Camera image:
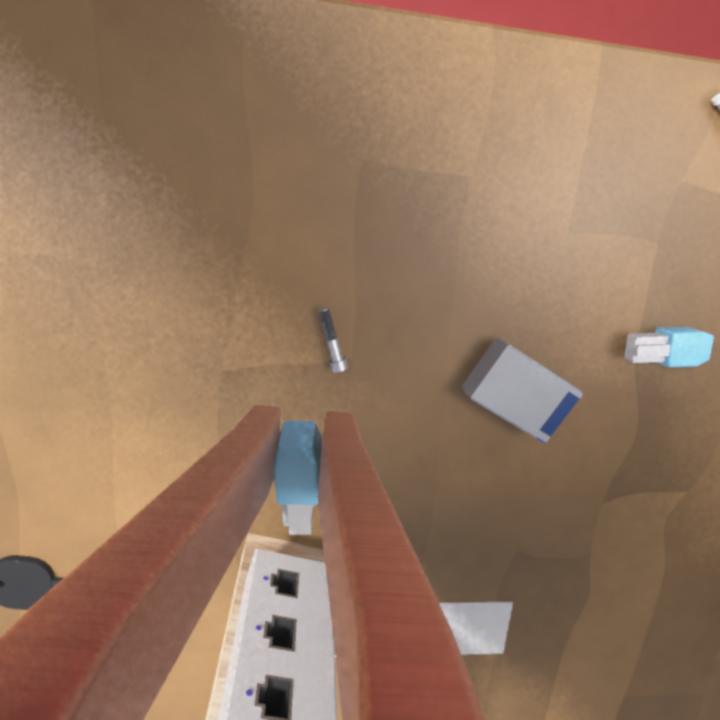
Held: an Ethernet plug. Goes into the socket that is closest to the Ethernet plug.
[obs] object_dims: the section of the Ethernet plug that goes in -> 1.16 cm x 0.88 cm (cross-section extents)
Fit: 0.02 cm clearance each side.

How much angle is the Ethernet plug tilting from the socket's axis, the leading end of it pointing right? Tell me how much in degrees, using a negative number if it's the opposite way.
+14
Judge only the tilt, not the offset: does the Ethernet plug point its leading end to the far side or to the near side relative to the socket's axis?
Far side
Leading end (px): [302, 520]
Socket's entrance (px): [283, 632]
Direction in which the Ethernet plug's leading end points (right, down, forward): [-0.03, 0.86, 0.52]
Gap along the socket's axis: 43.0 mm
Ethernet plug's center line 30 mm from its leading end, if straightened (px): [329, 436]
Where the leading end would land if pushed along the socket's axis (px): [266, 627]
